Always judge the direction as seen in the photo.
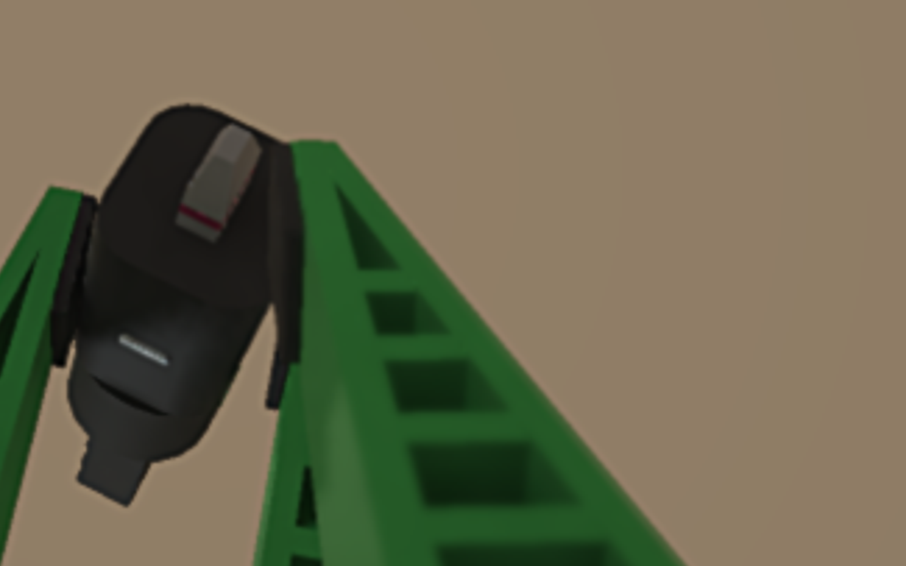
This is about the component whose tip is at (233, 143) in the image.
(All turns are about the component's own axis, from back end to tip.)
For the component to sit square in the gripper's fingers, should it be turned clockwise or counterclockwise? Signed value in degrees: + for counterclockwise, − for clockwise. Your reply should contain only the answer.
14
